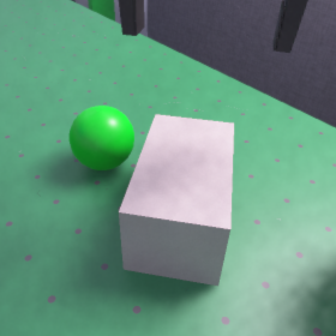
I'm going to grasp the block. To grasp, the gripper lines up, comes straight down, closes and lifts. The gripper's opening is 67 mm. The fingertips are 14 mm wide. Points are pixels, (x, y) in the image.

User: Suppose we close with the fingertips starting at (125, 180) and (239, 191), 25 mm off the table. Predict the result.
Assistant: It's held firmly, and lifts cleanly.
